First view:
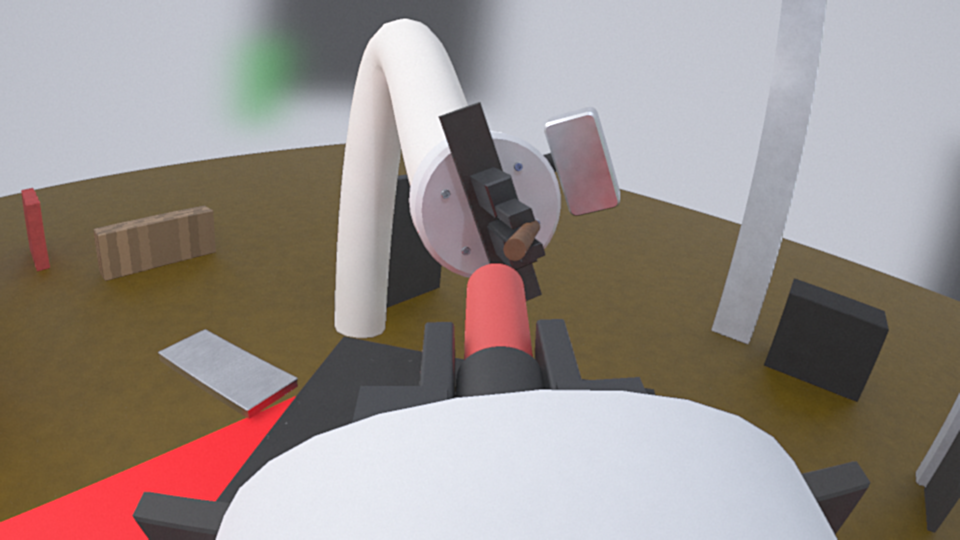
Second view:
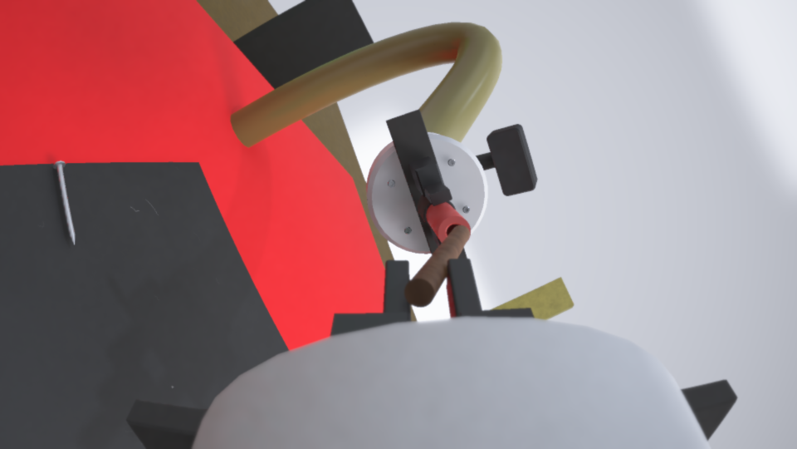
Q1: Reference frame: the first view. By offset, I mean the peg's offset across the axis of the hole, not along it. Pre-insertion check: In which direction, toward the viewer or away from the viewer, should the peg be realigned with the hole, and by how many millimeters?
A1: Toward the viewer, 1.7 mm
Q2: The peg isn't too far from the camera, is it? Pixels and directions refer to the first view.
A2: Yes, it is.
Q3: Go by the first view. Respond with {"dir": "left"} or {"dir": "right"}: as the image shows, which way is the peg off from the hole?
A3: {"dir": "right"}
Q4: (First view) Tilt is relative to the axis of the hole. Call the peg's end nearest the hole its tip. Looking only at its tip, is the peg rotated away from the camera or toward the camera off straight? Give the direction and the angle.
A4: Toward the camera, 18.6°
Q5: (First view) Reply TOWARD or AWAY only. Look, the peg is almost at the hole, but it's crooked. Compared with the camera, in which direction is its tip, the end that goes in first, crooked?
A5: TOWARD
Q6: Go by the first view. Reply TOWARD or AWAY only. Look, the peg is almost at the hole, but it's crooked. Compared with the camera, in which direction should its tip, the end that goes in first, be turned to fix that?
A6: AWAY
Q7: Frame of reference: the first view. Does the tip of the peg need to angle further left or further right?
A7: Further right
